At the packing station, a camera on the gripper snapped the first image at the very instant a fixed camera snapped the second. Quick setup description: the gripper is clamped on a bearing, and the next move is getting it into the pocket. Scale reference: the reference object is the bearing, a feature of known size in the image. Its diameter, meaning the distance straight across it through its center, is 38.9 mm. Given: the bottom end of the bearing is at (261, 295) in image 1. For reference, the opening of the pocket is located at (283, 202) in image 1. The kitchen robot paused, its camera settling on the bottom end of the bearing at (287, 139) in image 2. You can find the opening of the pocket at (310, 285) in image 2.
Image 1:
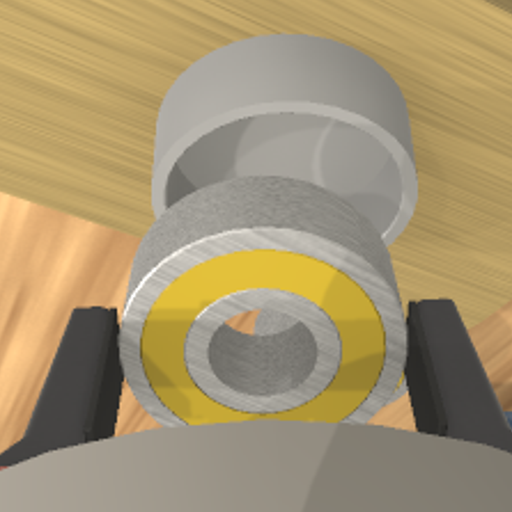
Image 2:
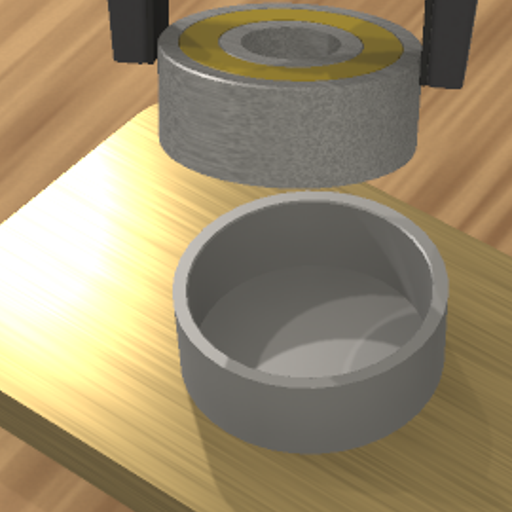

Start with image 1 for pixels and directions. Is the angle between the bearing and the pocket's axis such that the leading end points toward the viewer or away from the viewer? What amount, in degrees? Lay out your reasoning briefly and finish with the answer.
If it were straight, the bearing would be seen about 53° from end-on
It's seen about 34° from end-on
Its back end leans 53 - 34 = 19° toward the viewer, so its leading end points away from the viewer
So: Away, 19°

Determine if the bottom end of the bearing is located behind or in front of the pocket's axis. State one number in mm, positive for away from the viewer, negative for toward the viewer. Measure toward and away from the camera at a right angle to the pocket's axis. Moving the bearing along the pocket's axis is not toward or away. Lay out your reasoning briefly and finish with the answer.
Image 1: leading end at (261, 295), pocket at (283, 202)
Image 2: leading end at (287, 139), pocket at (310, 285)
Let g be the gap along the axis, d the offset away from image 1's camera, and s the offset to the right in image 1
s ≈ -3.7 mm
In image 1 it looks 13.4 mm out along the axis: 0.74 g + 0.67 d + 0.01 s = 13.4
In image 2 it looks 21.7 mm out along the axis: 0.71 g - 0.69 d - 0.1 s = 21.7
Solving: g = 23.9 mm, d = -6.3 mm
So: -6.3

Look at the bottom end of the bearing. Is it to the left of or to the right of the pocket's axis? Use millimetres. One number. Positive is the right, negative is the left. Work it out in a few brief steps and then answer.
Leading end at (261, 295), pocket at (283, 202)
Gap along the axis ≈ 23.8 mm
Pushed straight in, it lands at (260, 176)
Its miss has a component of 22.7 px to the left
Scale that way ≈ 6.12 px/mm
Offset = 22.7 / 6.12 = 3.7 mm
So: -3.7
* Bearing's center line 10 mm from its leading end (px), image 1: (262, 335)
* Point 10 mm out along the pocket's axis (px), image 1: (284, 248)
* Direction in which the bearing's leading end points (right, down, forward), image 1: [0.02, -0.59, 0.81]
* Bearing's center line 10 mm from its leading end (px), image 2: (290, 73)
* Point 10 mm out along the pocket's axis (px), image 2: (308, 238)
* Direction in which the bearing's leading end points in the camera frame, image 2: [-0.03, 0.81, 0.59]
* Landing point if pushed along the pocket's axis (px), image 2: (292, 256)

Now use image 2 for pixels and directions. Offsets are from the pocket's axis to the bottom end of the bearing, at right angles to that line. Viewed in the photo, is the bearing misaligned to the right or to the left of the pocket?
Left

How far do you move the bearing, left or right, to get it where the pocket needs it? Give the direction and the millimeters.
2.7 mm right
